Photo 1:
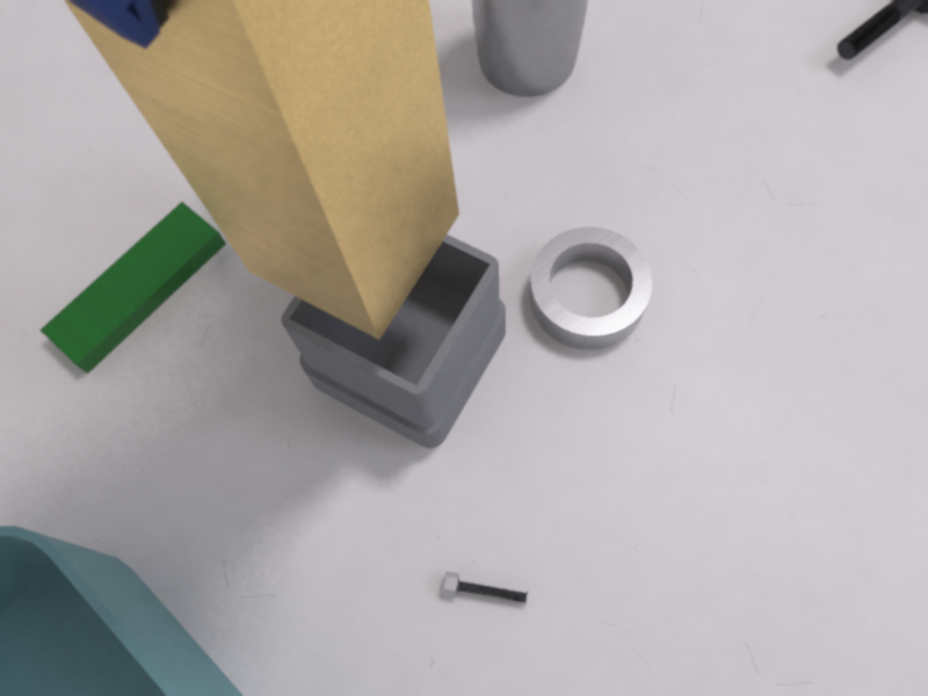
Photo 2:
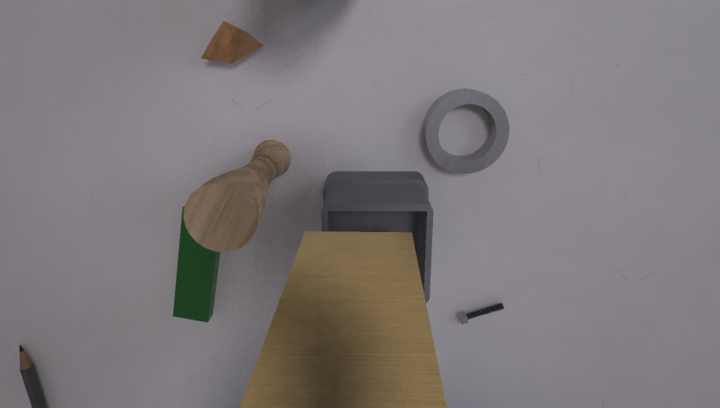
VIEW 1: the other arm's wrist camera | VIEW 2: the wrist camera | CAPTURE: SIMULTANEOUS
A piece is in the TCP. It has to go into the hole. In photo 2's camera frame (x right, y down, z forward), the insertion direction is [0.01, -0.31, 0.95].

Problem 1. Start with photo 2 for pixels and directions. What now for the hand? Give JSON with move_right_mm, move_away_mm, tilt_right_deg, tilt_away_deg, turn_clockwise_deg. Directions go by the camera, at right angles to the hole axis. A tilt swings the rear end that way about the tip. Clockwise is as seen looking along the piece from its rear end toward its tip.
{"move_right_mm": 7.6, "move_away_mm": 0.2, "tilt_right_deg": 1, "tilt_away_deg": -1, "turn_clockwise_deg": 0}
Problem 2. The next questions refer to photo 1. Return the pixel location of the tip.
(354, 243)
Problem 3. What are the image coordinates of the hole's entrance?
(390, 291)
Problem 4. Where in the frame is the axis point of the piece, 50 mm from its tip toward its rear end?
(308, 124)
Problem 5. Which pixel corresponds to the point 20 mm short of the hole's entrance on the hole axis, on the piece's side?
(380, 257)
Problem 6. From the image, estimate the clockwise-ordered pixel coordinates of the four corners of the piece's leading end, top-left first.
(332, 155), (459, 214), (379, 339), (249, 272)
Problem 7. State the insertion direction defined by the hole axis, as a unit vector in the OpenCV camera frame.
[0.04, 0.36, 0.93]
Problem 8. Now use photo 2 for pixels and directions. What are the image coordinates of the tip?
(358, 279)
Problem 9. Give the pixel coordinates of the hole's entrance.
(377, 256)
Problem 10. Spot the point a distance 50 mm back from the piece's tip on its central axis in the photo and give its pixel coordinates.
(352, 364)
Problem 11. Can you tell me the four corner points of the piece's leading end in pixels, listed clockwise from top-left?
(305, 231), (411, 232), (408, 325), (308, 323)
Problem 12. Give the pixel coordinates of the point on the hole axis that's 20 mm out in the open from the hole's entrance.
(378, 278)
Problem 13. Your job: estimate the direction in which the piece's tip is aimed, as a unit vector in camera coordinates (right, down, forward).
[0.03, -0.32, 0.95]
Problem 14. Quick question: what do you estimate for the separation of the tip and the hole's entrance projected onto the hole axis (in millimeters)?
21 mm
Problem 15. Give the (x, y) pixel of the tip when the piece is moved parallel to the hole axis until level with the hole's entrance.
(359, 256)
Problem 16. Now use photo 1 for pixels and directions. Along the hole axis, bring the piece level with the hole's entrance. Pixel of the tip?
(367, 279)
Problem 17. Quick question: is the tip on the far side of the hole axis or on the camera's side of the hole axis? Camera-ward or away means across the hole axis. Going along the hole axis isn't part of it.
Far side
